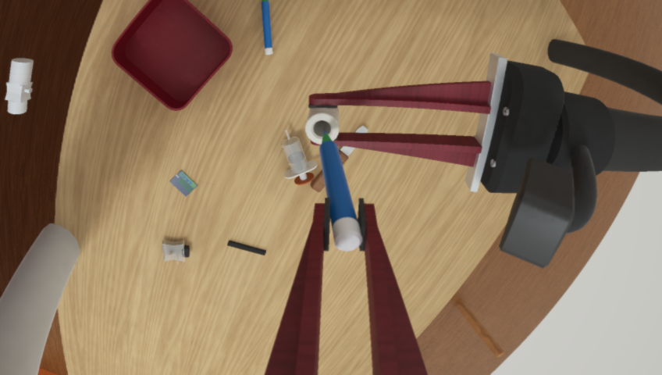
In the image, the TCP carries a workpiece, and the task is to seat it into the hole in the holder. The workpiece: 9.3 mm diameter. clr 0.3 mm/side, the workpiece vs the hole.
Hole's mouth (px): x=322, y=129
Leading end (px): x=324, y=131
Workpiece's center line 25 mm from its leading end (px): x=329, y=152
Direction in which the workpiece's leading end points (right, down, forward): [-0.12, -0.57, 0.81]
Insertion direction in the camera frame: [0.01, -0.57, 0.82]
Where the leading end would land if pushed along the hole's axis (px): x=324, y=131
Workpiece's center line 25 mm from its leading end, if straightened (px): x=322, y=152
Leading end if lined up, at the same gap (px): x=322, y=129

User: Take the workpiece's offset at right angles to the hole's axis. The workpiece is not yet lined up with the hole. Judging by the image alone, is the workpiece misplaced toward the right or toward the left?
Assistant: Toward the right

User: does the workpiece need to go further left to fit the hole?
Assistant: yes

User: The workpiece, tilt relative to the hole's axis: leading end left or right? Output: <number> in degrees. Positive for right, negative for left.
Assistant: -7

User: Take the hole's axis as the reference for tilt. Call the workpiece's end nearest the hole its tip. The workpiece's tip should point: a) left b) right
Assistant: b
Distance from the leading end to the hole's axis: 2 mm
